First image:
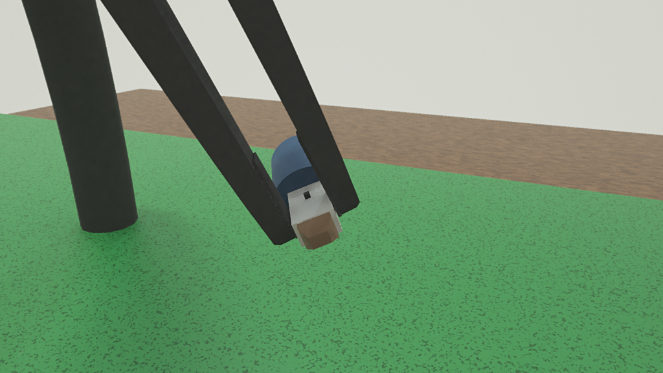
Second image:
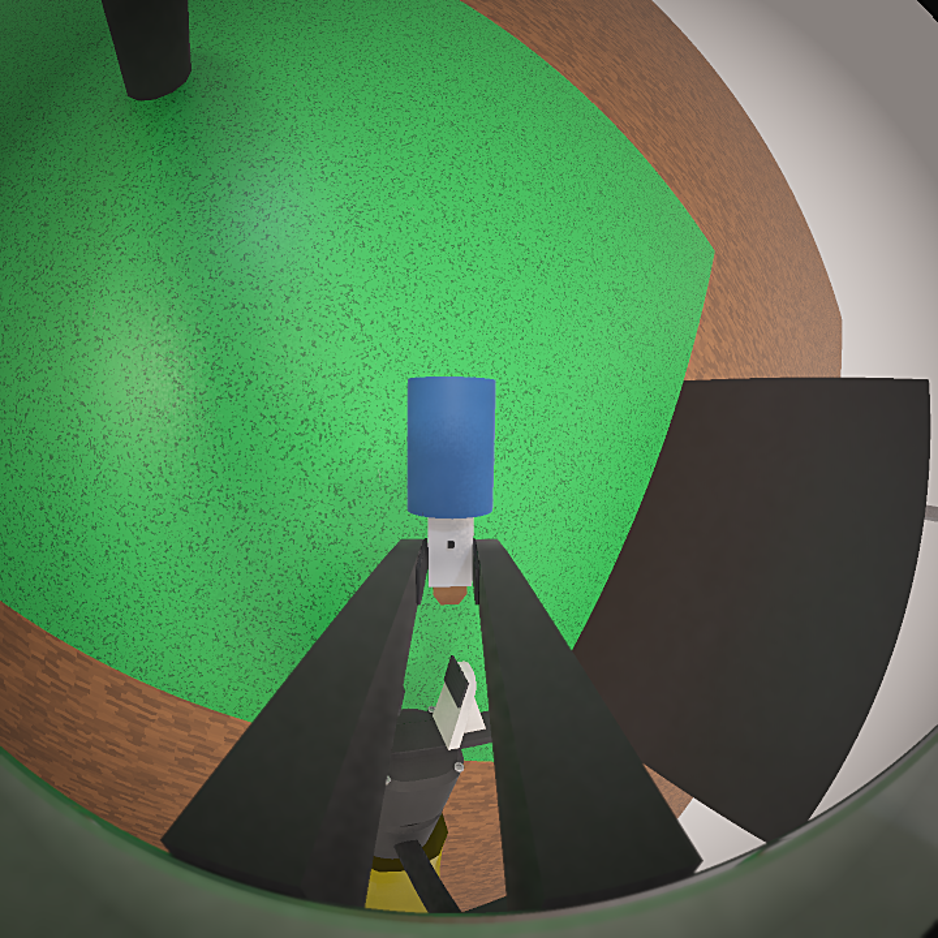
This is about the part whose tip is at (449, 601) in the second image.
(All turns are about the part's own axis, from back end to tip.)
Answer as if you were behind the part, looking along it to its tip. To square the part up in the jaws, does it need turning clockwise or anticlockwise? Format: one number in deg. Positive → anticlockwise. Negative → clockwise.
-5
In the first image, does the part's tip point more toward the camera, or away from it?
Toward
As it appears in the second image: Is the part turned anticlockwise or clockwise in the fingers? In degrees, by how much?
5° anticlockwise
